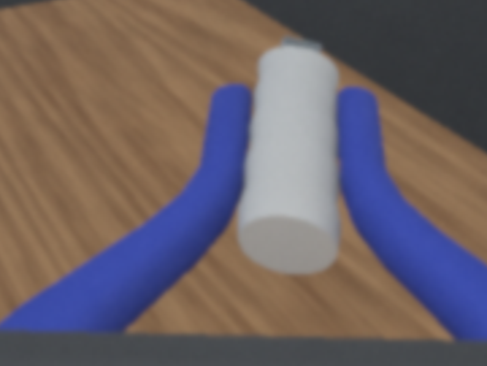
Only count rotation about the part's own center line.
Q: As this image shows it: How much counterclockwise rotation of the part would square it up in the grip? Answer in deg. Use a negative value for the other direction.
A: 11.7
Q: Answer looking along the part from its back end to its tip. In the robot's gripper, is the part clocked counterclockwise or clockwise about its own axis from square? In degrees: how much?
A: 11.7 deg clockwise
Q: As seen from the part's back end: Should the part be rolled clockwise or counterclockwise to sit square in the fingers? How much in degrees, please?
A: 11.7 deg counterclockwise
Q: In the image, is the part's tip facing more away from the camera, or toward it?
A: away
